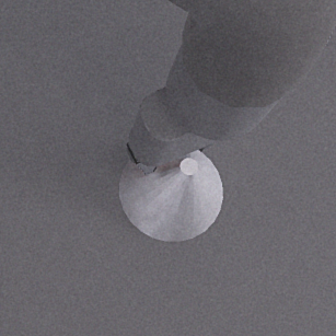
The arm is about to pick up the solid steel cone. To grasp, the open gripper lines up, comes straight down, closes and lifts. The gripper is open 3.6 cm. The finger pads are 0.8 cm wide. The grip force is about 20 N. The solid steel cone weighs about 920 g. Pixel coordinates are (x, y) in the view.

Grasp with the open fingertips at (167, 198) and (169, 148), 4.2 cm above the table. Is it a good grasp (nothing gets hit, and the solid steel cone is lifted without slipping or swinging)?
No.
